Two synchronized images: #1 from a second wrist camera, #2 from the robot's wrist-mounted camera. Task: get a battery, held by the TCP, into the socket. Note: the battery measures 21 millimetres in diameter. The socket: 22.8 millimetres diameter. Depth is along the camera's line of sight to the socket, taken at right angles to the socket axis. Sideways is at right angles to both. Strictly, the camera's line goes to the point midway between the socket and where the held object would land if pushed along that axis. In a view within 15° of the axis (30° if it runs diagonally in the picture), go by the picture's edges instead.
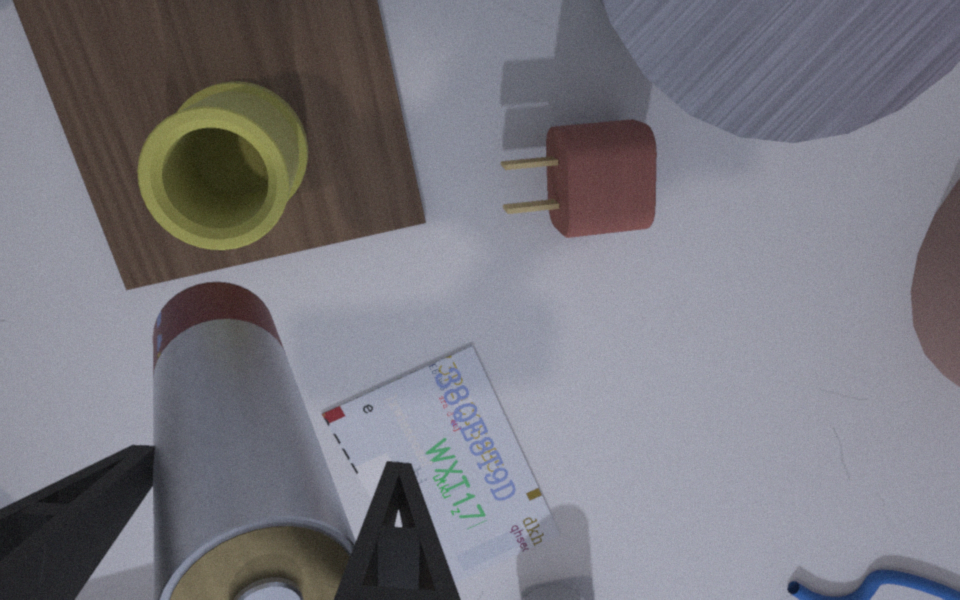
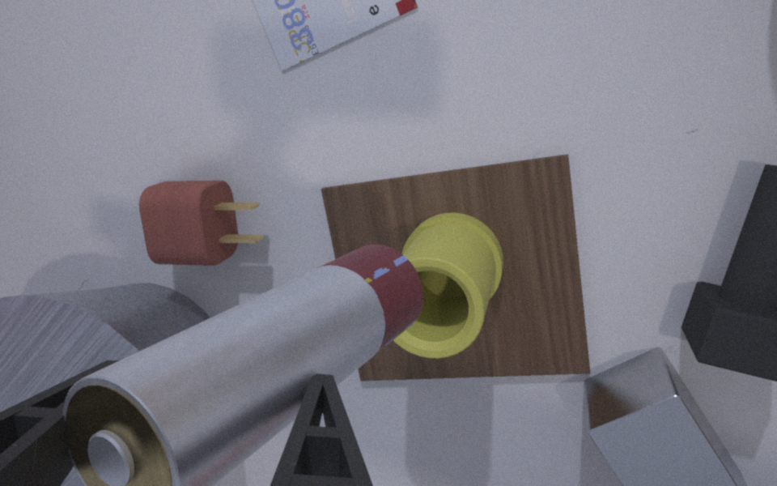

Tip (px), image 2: x=381, y=289
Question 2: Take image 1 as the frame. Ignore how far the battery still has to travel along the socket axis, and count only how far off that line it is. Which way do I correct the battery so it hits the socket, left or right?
left
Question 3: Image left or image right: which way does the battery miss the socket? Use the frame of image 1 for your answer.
Image right
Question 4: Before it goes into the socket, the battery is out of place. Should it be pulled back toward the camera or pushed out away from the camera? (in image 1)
Pulled back
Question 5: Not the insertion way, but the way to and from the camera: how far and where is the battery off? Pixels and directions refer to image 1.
15.1 mm too far from the camera
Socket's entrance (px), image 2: x=429, y=309
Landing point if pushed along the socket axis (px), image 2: x=417, y=240
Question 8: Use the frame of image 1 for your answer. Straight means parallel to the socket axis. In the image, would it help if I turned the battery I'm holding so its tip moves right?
Yes
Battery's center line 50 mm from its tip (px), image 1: x=244, y=492
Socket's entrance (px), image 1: x=214, y=181
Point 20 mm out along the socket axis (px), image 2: x=414, y=339
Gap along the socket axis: 38.8 mm
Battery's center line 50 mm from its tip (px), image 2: x=227, y=385
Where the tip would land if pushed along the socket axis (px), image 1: x=243, y=269
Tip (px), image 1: x=215, y=334
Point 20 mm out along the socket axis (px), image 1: x=197, y=201
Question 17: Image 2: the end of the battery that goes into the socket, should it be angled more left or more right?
left
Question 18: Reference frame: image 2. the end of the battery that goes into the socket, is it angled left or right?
right
